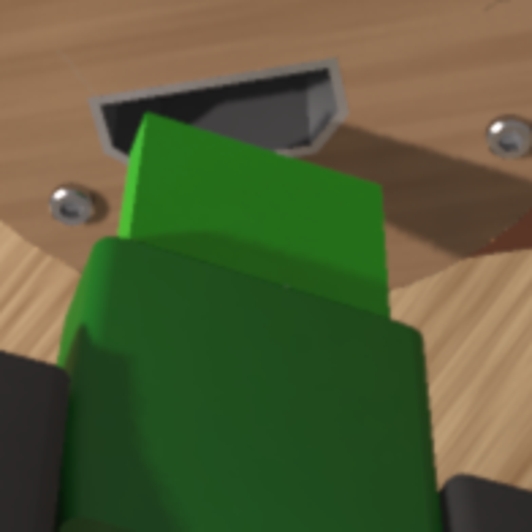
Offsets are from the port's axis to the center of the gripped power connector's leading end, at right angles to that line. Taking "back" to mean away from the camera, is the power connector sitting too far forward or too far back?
too far forward
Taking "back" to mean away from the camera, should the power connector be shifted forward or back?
back
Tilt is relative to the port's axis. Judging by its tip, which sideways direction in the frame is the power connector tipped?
Right
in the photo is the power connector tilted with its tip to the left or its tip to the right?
right
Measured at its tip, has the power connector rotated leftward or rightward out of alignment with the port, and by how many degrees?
Rightward, 2°
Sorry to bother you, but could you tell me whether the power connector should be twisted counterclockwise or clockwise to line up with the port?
Counterclockwise
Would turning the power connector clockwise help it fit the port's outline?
No.
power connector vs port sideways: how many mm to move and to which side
2.7 mm, left
